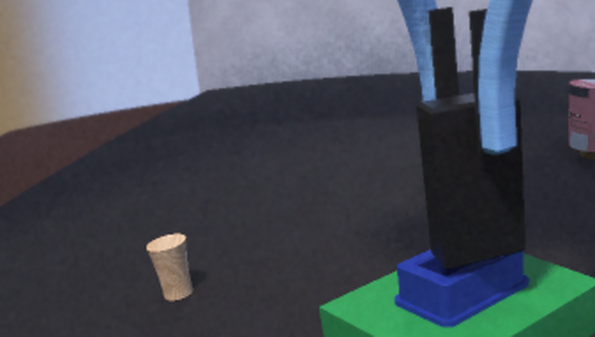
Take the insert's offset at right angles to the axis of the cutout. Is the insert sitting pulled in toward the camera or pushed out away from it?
Pulled in toward the camera, 7.9 mm.

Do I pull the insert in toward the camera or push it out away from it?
Push it out away from the camera, 7.9 mm.

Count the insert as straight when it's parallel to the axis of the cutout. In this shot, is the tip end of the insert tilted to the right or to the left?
It's tilted to the right.

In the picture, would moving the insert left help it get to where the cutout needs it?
Yes

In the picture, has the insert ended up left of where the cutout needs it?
No

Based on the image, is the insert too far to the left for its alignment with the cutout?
No

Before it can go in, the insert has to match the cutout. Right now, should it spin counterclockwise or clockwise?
counterclockwise

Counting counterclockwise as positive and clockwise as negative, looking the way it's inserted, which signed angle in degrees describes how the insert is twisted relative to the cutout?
-24°

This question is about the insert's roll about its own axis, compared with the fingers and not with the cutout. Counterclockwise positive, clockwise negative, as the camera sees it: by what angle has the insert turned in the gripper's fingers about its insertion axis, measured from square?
-20°

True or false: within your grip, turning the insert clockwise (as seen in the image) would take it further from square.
True
